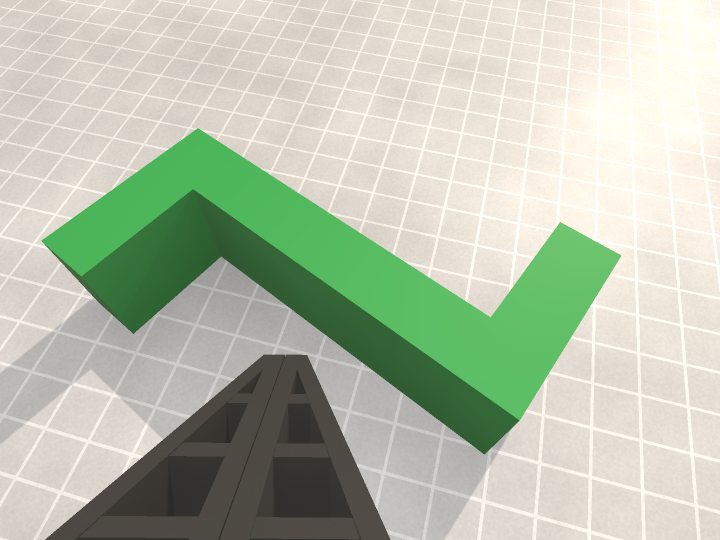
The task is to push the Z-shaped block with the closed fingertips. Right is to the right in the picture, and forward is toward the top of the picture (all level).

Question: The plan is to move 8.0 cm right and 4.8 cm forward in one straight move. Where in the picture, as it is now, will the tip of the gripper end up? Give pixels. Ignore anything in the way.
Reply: (596, 213)

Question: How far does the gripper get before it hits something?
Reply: About 1.6 cm
